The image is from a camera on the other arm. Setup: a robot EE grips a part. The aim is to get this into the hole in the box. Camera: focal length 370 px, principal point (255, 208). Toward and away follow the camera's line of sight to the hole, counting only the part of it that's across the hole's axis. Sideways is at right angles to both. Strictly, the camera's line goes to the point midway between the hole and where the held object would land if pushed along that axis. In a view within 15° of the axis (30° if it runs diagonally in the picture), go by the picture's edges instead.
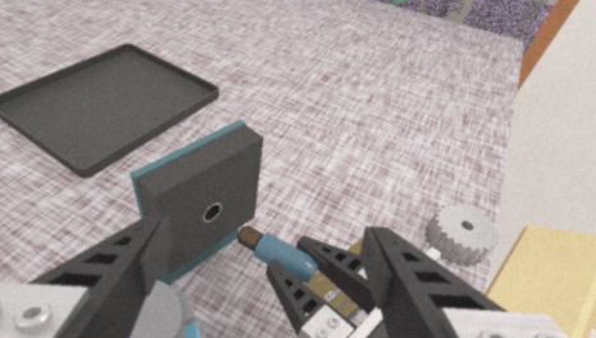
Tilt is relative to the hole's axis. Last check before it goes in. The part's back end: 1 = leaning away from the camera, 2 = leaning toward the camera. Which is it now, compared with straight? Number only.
1
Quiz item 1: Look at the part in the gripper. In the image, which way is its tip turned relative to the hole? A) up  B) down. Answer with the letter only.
B
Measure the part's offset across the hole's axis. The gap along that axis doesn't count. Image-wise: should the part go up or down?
Down
